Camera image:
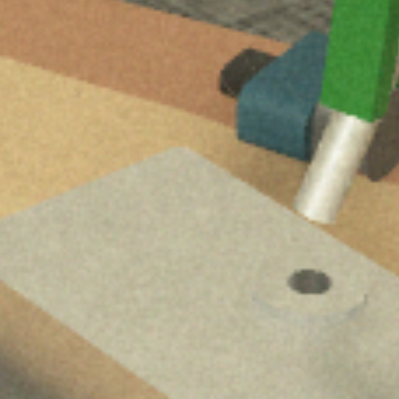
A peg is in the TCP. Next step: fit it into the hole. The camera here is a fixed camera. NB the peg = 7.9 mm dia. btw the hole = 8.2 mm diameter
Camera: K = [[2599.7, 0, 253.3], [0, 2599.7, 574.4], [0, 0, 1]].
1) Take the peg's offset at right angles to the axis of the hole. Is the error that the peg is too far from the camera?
No
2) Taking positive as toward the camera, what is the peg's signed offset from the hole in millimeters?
+3 mm
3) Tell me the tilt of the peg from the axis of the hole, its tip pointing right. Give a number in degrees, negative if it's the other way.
-19
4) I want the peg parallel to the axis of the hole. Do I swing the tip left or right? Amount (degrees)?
Right, 19 degrees
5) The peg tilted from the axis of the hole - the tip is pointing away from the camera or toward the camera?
Toward
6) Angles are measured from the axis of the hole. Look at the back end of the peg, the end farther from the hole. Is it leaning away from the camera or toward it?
Away
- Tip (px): [313, 214]
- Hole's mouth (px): [309, 282]
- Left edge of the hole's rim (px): [287, 280]
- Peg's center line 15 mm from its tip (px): [347, 135]
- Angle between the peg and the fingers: 19 degrees
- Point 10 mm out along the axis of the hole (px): [313, 234]
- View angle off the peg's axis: 78 degrees
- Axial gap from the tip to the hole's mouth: 16 mm
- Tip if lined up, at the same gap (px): [315, 204]
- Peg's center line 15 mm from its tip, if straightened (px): [318, 138]
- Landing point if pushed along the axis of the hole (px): [307, 292]
